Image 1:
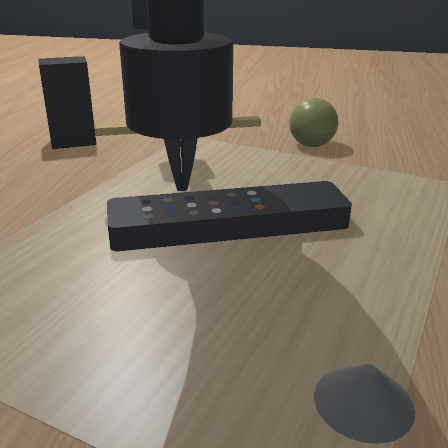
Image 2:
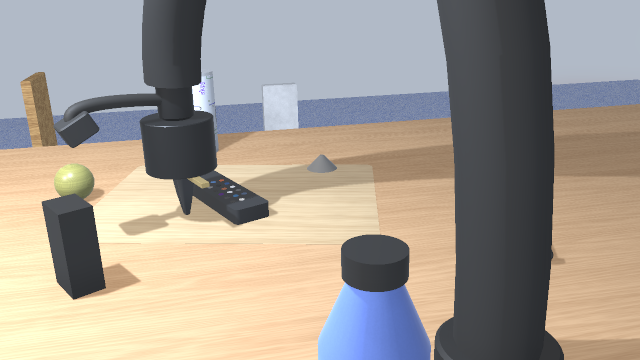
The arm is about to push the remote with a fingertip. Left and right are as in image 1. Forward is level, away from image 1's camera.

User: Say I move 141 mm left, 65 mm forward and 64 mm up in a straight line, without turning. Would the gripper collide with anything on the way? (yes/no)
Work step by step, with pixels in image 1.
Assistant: Path of the gripper's tip: [182, 190] to [25, 92]
Height above the table: 4 mm to 68 mm
Nothing is in the way.
Answer: no
